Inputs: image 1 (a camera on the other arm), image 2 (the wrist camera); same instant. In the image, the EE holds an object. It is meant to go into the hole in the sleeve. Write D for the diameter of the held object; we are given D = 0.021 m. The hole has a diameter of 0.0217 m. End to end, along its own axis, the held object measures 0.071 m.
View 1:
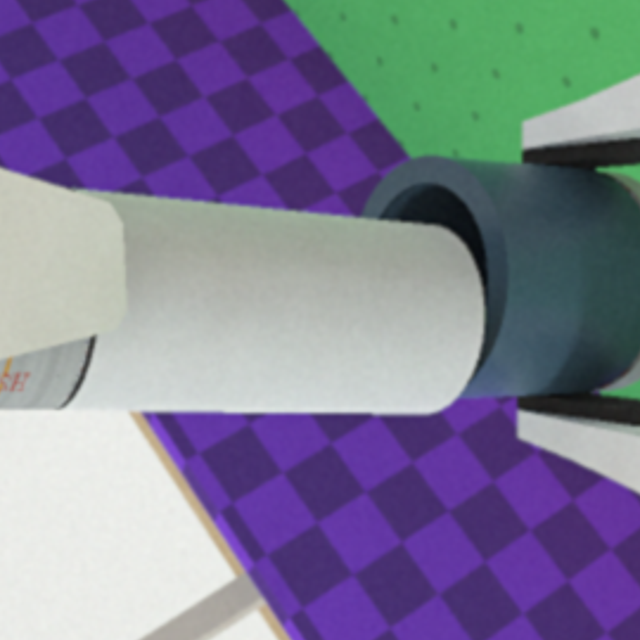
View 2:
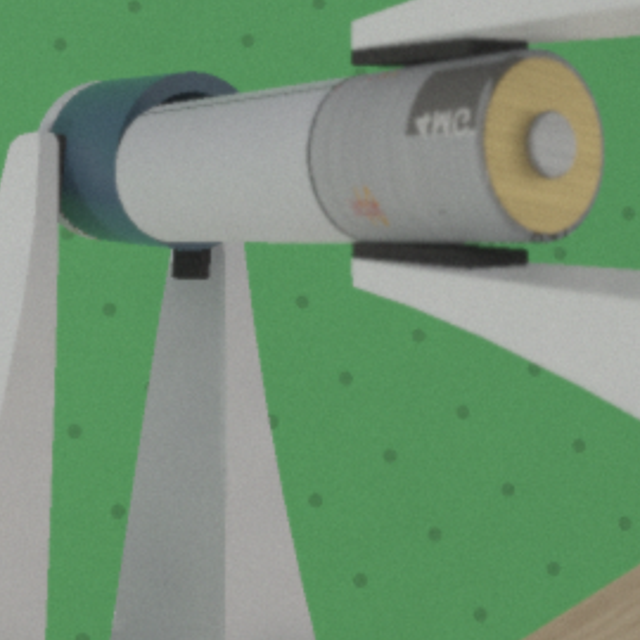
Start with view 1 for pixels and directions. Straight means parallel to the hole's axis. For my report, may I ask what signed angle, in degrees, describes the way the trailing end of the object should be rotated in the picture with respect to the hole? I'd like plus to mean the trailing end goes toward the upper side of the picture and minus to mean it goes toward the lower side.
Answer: -3°
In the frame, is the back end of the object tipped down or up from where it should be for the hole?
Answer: up
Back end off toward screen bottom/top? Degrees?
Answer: Toward screen top, 3°
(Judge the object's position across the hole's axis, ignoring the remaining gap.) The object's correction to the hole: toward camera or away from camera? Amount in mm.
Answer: Away from camera, 3 mm.
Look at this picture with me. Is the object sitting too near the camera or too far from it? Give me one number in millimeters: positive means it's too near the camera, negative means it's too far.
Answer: +3 mm
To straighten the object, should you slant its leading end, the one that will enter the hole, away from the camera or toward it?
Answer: away
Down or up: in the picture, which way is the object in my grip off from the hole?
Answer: down
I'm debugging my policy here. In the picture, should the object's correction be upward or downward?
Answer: Upward
